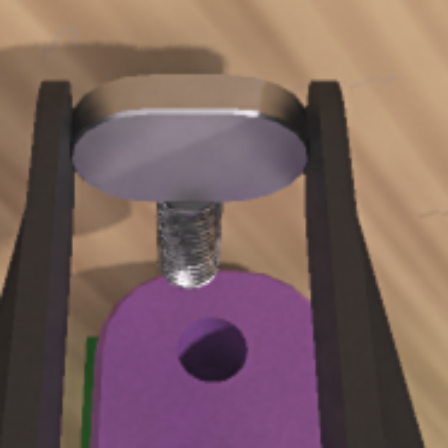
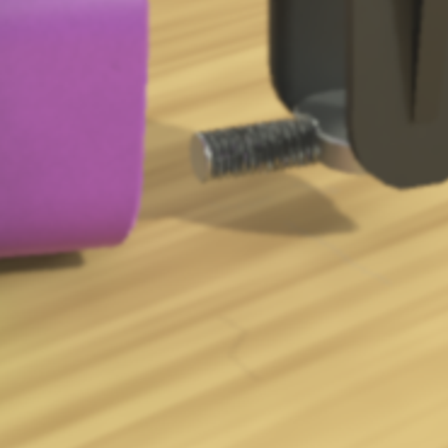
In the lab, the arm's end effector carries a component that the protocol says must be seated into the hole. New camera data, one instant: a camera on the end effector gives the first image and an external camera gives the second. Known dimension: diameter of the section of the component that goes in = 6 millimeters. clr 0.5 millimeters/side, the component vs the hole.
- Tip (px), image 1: [188, 261]
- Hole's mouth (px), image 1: [212, 349]
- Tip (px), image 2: [198, 157]
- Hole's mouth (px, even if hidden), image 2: [106, 152]
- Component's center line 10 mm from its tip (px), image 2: [280, 144]
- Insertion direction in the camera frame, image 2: [-0.95, 0.11, -0.31]
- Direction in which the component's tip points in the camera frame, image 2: [-0.94, 0.18, -0.28]
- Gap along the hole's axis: 11.8 mm
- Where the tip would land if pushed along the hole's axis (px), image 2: [98, 165]
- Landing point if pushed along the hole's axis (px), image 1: [187, 328]
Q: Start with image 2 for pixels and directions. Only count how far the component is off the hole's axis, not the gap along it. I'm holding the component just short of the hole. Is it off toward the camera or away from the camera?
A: It's off away from the camera.
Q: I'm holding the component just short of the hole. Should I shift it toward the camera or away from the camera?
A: I should shift it toward the camera.
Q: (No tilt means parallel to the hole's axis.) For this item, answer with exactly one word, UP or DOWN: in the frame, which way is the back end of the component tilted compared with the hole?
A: UP
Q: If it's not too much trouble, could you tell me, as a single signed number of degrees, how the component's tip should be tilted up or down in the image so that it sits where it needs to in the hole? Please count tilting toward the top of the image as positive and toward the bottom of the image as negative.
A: +4°
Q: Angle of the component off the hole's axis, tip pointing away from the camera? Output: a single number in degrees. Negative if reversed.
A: 1
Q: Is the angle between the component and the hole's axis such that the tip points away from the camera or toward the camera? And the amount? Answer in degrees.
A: Away, 1°
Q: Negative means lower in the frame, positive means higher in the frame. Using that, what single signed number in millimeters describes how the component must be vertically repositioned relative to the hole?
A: +1.3 mm
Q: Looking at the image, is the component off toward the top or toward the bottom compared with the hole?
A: It's off toward the bottom of the image.
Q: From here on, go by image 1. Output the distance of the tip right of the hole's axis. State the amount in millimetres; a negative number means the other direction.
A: -2.5
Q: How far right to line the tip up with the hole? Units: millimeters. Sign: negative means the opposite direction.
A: 2.5
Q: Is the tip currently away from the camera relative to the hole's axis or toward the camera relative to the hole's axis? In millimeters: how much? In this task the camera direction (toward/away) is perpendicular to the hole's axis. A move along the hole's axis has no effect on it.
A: Away, 2.2 mm
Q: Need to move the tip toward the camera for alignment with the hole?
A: Yes
